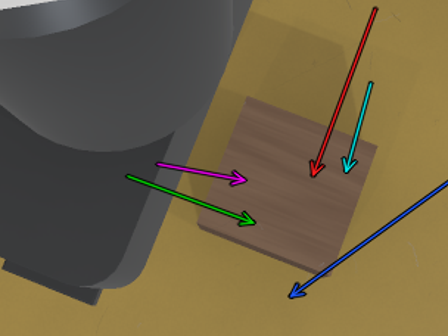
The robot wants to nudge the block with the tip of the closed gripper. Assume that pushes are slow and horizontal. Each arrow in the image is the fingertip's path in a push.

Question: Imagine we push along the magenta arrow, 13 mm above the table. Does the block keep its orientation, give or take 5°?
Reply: Yes
